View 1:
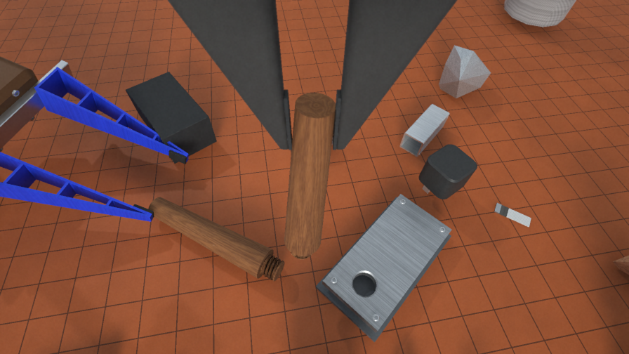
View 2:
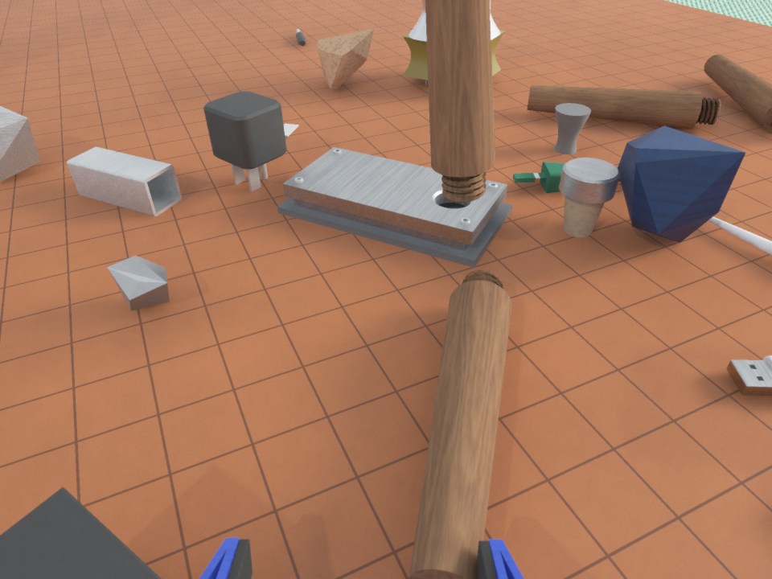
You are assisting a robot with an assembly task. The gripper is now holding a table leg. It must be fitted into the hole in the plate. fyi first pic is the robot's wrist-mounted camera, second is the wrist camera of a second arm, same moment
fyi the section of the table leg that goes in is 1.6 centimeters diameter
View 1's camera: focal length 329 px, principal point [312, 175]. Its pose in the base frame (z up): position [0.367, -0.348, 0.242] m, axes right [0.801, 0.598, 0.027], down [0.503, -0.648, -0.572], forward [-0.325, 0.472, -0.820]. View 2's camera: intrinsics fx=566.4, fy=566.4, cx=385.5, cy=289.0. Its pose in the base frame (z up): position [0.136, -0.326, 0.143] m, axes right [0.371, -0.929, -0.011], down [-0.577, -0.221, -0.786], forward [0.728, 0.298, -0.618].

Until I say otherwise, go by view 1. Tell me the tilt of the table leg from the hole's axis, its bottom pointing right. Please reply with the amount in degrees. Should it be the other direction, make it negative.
-1
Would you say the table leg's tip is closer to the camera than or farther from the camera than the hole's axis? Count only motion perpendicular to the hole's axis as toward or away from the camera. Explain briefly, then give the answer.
View 1: bottom at [301, 248], hole at [364, 283]
View 2: bottom at [464, 192], hole at [452, 198]
Let g be the gap along the axis, d the offset away from view 1's camera, and s the offset to the right in view 1
s ≈ -45.6 mm
In view 1 it looks -1.4 mm out along the axis: 0.33 g + 0.9 d + 0.27 s = -1.4
In view 2 it looks 2.4 mm out along the axis: 0.88 g - 0.06 d + 0.48 s = 2.4
Solving: g = 27.7 mm, d = 2.0 mm
So: Farther
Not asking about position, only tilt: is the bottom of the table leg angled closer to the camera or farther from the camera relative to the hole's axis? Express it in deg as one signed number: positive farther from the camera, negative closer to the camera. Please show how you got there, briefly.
Bottom at [301, 248]
50 mm back along its center line: [306, 202]
If it were straight, that would be at [301, 210]
The difference has a component of 9.0 px farther from the camera
At about 1.71 px/mm, that's 9.0 / 1.71 = 5.3 mm
Its upper end leans asin(5.3 / 50) = 6° that way, so its bottom points closer to the camera
So: -6
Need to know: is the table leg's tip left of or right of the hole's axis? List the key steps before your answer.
Bottom at [301, 248], hole at [364, 283]
Gap along the axis ≈ 27.9 mm
Pushed straight in, it lands at [301, 264]
Its miss has a component of 66.0 px left
Scale that way ≈ 1.45 px/mm
Offset = 66.0 / 1.45 = 45.5 mm
So: Left
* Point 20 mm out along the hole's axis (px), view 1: [369, 274]
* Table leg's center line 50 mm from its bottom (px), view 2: [458, 48]
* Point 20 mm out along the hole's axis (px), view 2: [455, 157]
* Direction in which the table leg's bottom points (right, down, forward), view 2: [0.12, 0.79, 0.60]
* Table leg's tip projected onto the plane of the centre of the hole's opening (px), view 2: [458, 255]
